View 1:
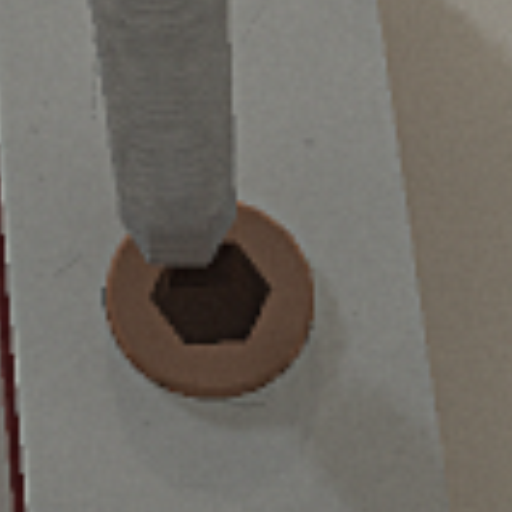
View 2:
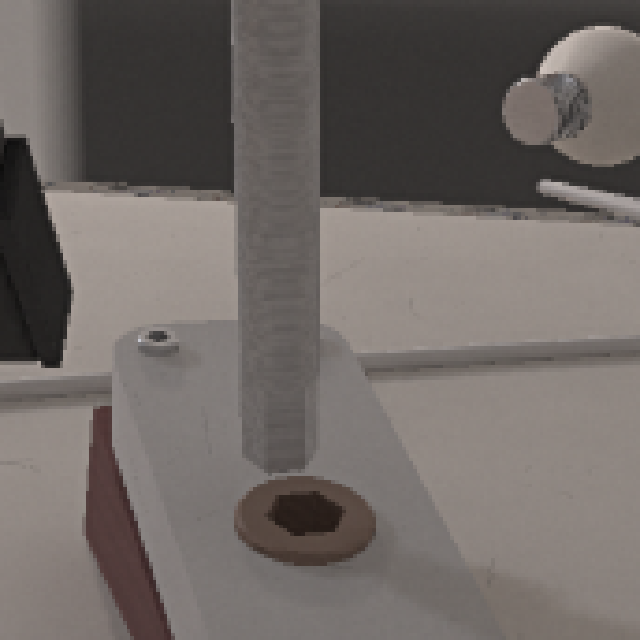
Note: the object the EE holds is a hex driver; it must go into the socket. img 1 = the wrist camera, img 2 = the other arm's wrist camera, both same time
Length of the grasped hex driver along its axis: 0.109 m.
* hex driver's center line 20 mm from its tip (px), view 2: (278, 286)
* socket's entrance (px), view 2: (305, 513)
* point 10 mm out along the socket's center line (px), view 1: (219, 243)
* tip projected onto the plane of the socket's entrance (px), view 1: (174, 244)
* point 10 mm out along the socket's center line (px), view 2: (313, 431)
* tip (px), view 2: (280, 455)
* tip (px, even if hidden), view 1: (178, 219)

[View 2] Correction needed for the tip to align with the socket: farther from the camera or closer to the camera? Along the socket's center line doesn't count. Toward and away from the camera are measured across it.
closer

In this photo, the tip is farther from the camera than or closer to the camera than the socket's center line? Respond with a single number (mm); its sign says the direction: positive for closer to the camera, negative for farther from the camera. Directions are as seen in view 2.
-3.0
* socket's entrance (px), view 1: (210, 292)

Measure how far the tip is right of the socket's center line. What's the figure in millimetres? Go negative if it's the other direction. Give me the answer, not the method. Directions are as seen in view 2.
-3.1

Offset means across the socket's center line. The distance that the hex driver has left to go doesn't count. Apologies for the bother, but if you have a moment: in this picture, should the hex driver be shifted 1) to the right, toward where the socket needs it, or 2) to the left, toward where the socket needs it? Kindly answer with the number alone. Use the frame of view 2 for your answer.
1
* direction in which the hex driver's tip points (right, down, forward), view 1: [0.08, 0.43, 0.90]

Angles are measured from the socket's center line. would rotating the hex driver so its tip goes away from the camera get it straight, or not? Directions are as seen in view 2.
no

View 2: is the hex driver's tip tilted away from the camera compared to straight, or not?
yes
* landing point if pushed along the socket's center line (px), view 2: (277, 494)
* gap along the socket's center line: 4.9 mm

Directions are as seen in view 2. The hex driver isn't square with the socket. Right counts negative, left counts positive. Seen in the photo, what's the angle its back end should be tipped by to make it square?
-4°

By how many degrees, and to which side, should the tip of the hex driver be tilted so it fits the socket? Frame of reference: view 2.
4° to the left

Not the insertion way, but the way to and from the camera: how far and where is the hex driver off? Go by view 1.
3.1 mm too far from the camera
